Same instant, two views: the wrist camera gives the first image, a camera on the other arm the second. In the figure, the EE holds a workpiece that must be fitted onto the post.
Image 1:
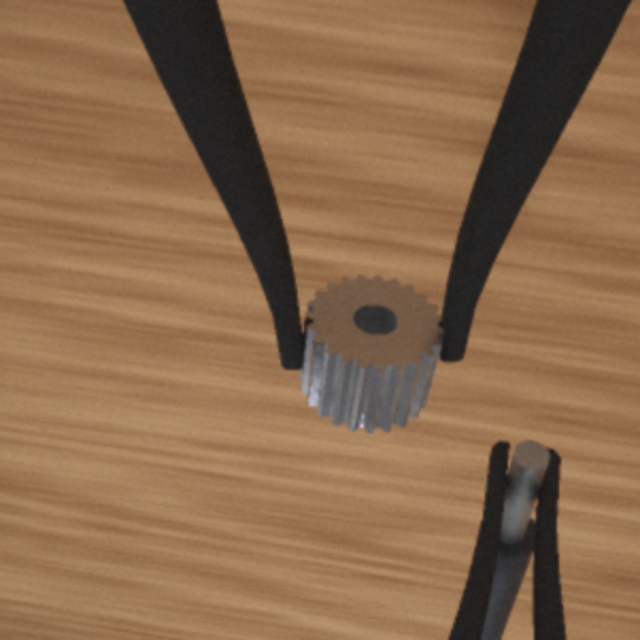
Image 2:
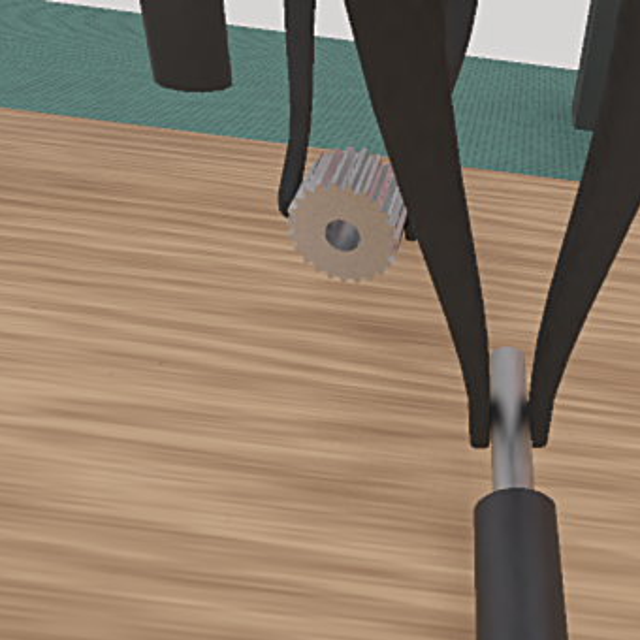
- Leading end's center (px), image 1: (364, 383)
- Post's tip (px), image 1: (531, 454)
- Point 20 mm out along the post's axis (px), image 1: (548, 398)
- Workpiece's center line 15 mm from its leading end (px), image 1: (374, 323)
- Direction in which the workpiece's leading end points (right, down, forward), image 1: [-0.08, 0.69, 0.72]
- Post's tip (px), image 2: (506, 359)
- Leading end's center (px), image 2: (342, 235)
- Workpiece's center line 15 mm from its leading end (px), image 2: (357, 200)
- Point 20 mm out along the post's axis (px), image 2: (502, 291)
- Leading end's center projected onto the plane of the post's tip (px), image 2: (328, 330)
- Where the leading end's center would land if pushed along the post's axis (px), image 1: (364, 464)
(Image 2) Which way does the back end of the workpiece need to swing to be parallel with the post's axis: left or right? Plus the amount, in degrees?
Left, 6.8°
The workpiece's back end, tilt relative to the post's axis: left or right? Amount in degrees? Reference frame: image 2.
Right, 6.8°
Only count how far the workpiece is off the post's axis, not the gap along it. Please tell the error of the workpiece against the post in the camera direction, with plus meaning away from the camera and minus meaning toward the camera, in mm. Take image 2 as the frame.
-5 mm
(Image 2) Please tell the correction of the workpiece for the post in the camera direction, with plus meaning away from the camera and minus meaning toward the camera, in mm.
+5 mm
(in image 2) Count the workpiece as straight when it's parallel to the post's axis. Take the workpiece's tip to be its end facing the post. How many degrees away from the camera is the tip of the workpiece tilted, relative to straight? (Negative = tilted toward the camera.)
-5.6°
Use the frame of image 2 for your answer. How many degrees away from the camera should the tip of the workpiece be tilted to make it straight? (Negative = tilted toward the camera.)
5.6°
